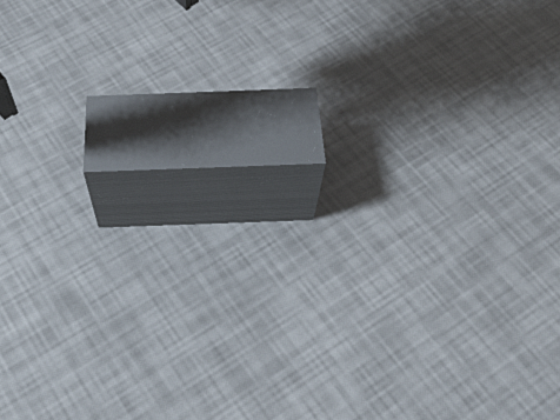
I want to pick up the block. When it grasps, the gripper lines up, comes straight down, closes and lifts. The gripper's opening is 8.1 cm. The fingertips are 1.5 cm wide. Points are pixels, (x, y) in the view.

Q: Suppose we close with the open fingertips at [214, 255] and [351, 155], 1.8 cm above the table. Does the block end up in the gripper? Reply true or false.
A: false
